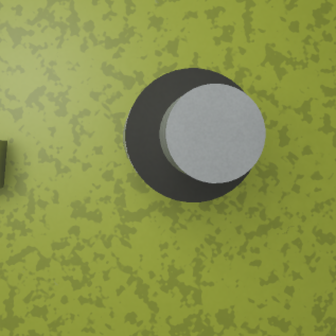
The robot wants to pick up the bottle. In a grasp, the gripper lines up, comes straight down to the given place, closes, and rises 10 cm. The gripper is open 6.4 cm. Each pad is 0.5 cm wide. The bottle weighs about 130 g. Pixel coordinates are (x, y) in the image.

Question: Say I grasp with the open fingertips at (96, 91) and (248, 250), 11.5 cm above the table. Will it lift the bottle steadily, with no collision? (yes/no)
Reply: no
